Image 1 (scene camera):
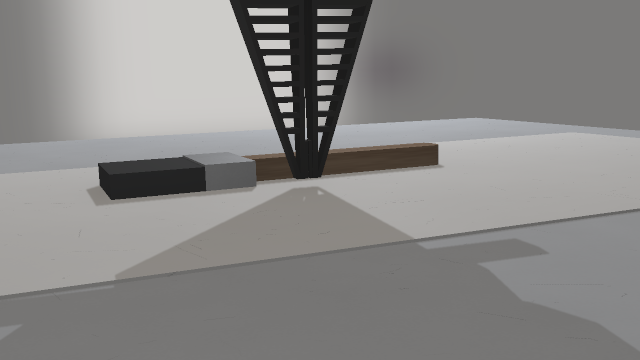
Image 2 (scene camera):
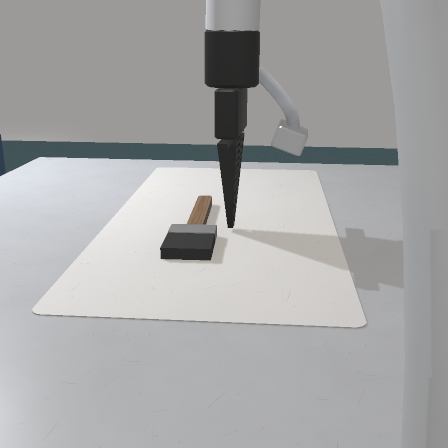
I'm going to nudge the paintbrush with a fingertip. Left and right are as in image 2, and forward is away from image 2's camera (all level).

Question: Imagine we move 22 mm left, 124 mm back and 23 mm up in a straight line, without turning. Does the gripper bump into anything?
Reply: No.
